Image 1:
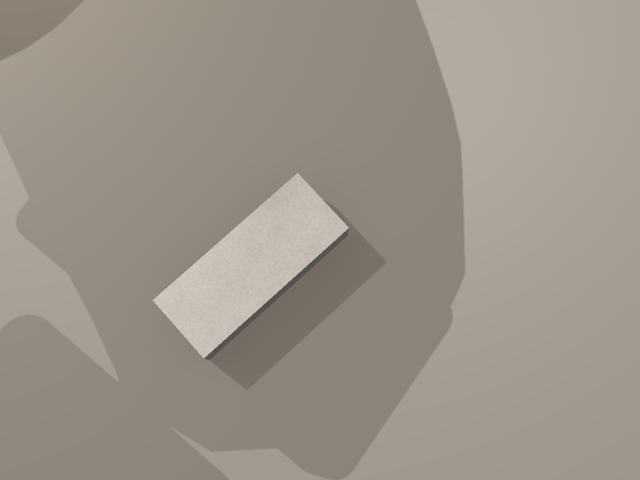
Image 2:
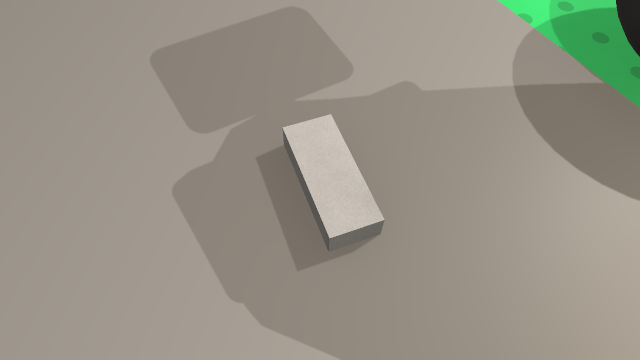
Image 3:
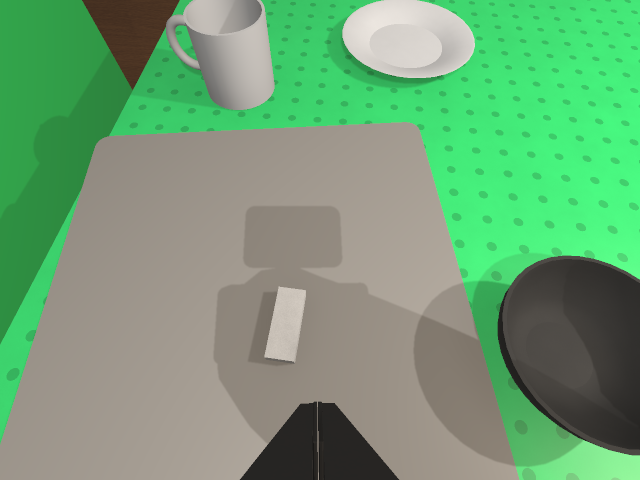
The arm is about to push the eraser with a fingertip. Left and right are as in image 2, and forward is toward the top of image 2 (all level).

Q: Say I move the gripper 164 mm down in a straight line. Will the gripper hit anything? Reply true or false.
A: false
